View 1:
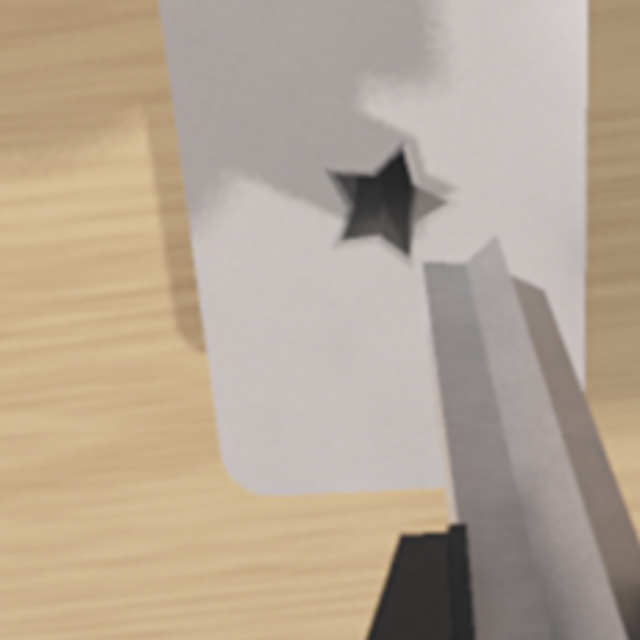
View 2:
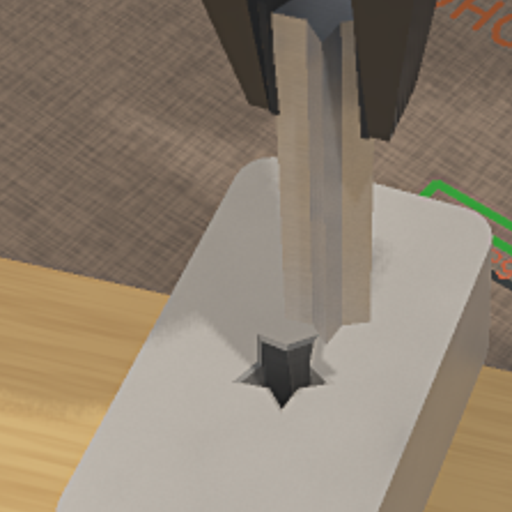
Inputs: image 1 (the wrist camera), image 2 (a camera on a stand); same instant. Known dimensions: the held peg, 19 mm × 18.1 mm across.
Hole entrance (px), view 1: (387, 207)
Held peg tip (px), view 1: (477, 294)
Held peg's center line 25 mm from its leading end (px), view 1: (497, 373)
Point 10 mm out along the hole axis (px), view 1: (386, 228)
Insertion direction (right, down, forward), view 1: [-0.03, -0.39, 0.92]
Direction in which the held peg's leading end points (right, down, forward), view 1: [-0.07, -0.37, 0.93]
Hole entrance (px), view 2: (284, 369)
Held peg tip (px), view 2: (328, 309)
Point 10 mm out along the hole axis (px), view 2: (281, 345)
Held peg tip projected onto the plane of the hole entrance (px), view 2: (335, 392)
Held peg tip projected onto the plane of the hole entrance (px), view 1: (467, 214)
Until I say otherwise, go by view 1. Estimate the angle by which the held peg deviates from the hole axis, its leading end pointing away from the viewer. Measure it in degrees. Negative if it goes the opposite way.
+0.9
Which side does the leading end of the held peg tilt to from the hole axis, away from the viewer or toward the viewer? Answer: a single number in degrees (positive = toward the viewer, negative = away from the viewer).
-0.9
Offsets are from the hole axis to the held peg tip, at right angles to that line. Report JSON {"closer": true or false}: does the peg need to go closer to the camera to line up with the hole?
{"closer": true}
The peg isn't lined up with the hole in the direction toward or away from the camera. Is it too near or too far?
Too far
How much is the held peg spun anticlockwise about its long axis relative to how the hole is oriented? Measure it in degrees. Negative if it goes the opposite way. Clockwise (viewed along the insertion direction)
0.0
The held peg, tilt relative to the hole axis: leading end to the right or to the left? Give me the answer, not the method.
Left
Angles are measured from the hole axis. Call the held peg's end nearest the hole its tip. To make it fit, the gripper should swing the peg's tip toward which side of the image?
Right
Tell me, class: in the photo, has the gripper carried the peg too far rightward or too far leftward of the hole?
It has carried it too far rightward.
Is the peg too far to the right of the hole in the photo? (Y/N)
Y
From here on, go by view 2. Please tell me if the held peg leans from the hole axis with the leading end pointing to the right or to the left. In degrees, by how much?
Left, 2.5°
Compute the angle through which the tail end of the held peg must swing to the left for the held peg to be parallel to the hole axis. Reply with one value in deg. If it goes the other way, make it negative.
+2.5
